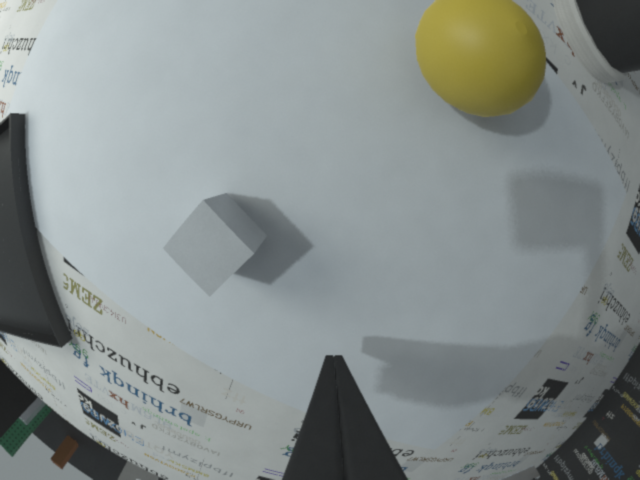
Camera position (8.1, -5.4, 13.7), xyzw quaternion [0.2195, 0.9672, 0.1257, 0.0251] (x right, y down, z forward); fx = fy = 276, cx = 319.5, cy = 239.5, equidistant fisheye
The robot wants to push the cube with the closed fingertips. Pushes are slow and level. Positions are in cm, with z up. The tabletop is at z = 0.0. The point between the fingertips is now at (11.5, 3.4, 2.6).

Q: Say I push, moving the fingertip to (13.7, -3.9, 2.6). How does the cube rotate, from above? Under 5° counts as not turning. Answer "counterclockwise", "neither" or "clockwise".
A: neither

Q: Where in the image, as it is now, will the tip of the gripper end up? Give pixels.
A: (220, 259)

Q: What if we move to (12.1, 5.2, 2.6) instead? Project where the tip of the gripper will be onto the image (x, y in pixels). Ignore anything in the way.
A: (335, 388)

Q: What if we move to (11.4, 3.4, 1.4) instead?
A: (334, 347)

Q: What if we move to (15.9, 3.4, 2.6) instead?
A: (260, 386)

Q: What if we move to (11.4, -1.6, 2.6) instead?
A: (287, 281)

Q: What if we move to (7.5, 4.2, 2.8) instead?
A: (411, 345)

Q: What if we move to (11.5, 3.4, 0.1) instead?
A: (331, 335)
